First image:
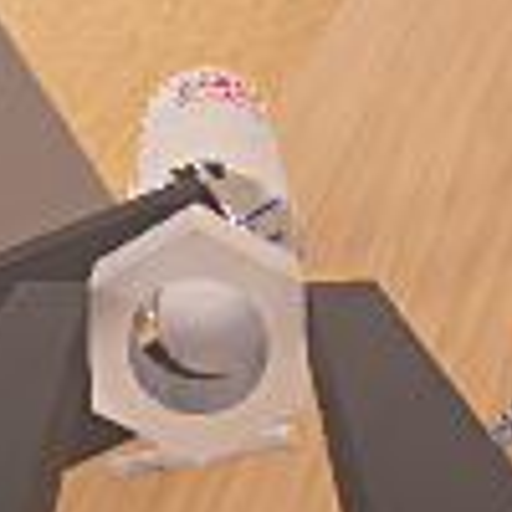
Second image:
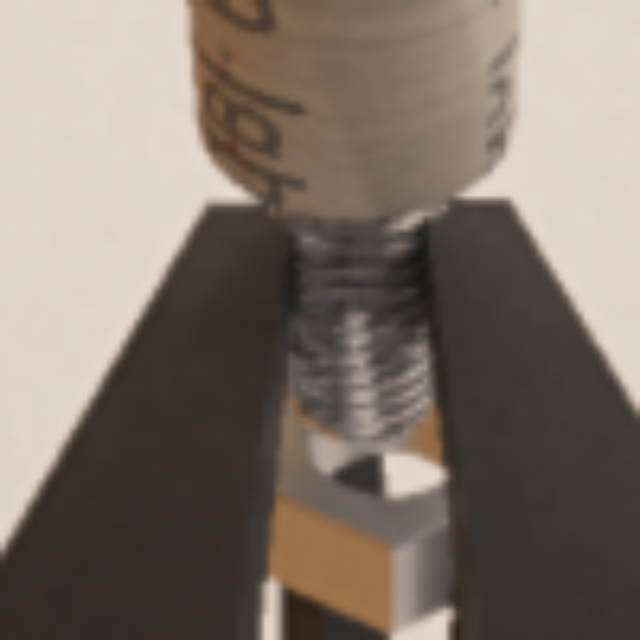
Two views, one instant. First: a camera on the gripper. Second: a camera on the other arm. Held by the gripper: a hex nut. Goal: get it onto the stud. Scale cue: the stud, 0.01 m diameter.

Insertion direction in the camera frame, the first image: [0.03, -0.17, 0.98]
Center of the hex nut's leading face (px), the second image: (387, 429)
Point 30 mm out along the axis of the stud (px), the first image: (217, 450)
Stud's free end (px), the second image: (360, 386)
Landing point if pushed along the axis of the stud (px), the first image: (199, 303)
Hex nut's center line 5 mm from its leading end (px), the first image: (198, 334)
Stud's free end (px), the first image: (213, 318)
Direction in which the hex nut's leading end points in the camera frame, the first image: [0.04, -0.17, 0.98]
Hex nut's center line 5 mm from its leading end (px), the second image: (388, 481)
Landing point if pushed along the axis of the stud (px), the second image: (387, 390)
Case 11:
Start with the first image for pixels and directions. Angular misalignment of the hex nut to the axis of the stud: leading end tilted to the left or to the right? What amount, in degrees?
1° right
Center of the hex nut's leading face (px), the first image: (199, 315)
